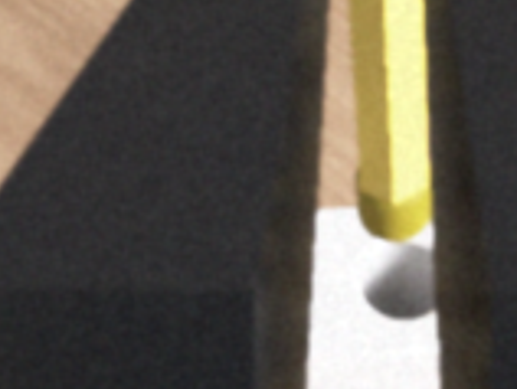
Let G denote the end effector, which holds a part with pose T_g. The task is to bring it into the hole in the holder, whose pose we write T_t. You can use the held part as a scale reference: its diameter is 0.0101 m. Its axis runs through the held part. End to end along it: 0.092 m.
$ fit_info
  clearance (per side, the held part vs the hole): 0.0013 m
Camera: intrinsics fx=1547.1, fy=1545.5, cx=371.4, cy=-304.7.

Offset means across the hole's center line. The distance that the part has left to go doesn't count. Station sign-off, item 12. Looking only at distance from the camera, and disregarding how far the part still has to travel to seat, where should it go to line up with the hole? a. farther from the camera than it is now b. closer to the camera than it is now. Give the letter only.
b
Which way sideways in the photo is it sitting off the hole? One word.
left
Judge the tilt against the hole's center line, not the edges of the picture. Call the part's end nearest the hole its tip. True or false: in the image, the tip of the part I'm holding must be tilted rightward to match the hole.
False
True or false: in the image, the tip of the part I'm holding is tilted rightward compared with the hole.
True
